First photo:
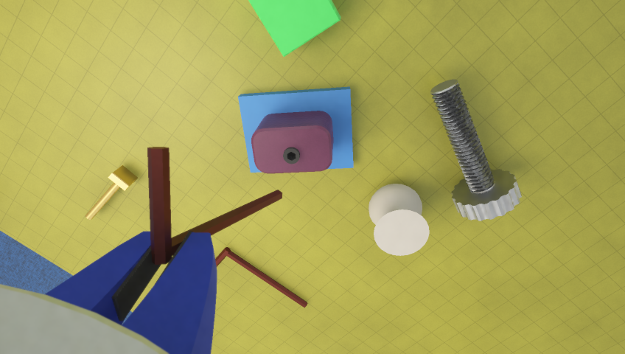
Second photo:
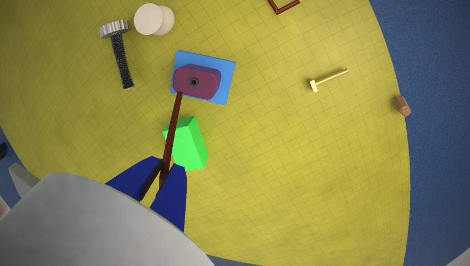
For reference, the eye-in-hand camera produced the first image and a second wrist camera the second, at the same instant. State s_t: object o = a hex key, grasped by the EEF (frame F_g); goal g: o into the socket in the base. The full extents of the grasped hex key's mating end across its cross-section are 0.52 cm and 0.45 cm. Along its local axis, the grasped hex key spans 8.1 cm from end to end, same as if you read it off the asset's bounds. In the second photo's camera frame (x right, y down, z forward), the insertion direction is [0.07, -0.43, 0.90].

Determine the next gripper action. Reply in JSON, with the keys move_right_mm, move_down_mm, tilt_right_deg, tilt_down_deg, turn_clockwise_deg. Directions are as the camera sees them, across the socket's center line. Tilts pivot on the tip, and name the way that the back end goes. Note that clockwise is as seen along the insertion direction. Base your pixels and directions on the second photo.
{"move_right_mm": -0.9, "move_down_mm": 0.5, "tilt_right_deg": -8, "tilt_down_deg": -19, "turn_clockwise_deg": -4}
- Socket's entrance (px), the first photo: [291, 156]
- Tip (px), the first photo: [278, 194]
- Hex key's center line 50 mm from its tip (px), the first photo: [219, 223]
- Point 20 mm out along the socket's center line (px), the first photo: [286, 170]
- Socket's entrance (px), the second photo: [193, 82]
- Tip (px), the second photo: [180, 93]
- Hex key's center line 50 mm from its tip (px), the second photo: [170, 139]
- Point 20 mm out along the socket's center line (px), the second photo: [187, 86]
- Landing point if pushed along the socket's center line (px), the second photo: [194, 81]
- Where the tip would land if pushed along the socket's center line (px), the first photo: [290, 157]
